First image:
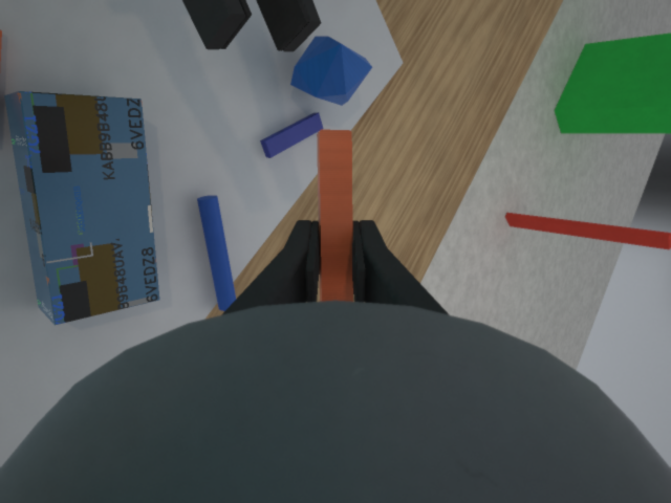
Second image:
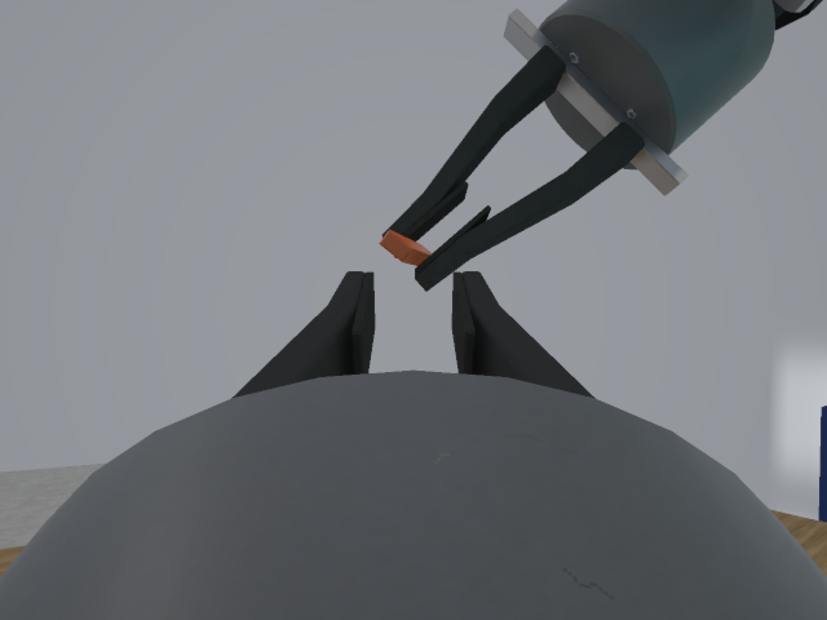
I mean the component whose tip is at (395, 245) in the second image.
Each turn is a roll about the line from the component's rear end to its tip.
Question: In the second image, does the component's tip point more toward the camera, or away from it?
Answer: toward

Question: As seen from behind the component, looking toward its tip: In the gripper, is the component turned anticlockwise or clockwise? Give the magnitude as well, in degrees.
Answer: 9 degrees clockwise

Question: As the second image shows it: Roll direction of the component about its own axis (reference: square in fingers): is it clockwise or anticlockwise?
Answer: anticlockwise
